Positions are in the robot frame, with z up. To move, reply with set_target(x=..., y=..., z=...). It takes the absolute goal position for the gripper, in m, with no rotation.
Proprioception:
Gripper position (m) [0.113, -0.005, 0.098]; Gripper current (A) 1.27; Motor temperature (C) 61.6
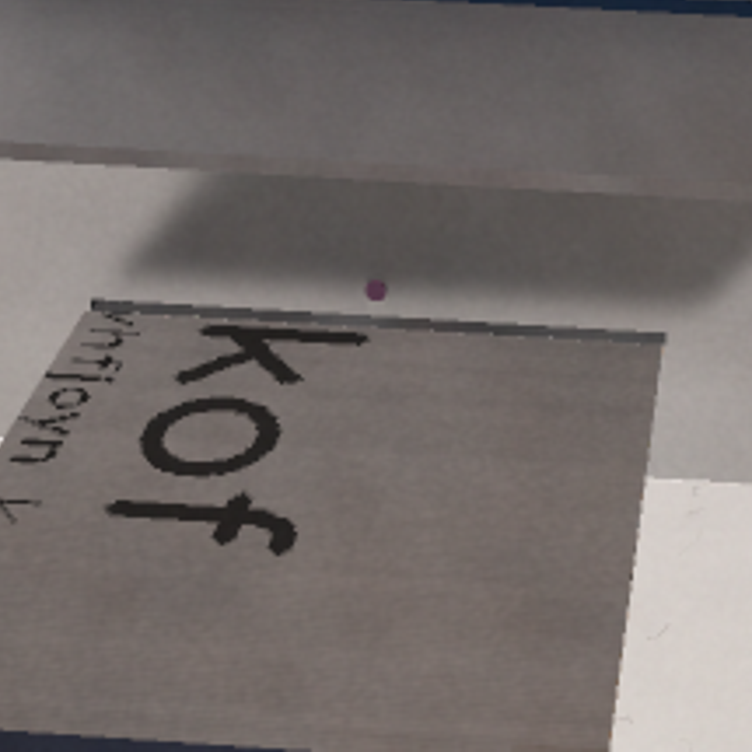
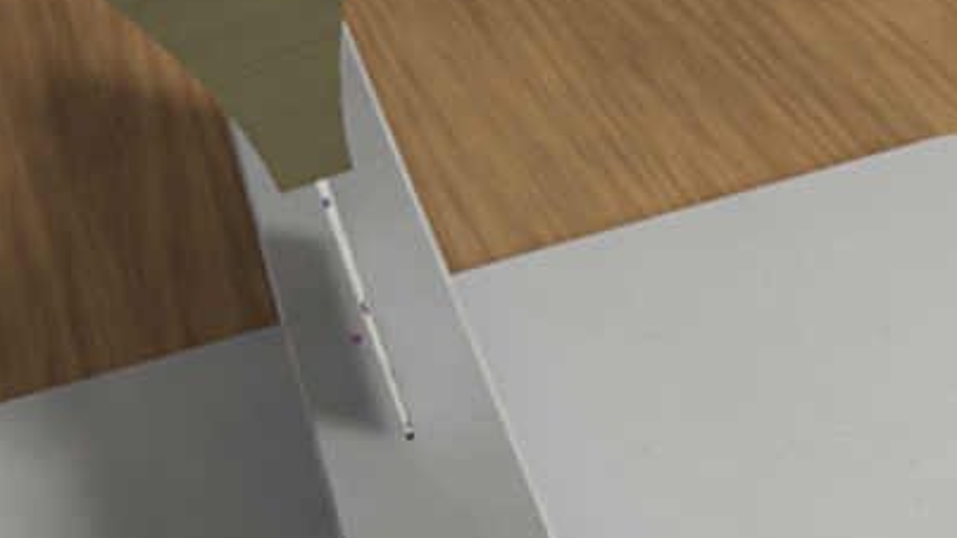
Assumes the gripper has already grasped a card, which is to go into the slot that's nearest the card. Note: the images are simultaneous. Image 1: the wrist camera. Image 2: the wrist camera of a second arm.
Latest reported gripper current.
1.27 A
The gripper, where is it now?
[0.113, -0.005, 0.098]
